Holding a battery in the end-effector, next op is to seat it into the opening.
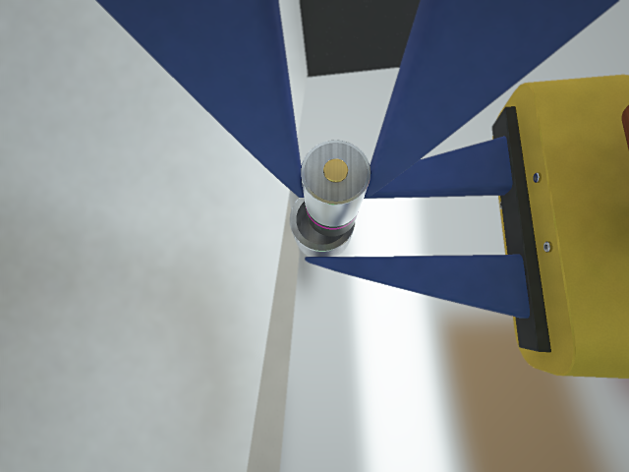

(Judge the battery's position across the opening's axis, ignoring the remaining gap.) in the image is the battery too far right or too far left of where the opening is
too far right
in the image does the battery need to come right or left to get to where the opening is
left
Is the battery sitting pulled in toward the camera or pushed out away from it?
Pushed out away from the camera, 2.9 mm.
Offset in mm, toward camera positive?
-2.9 mm
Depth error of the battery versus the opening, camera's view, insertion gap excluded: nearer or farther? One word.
farther
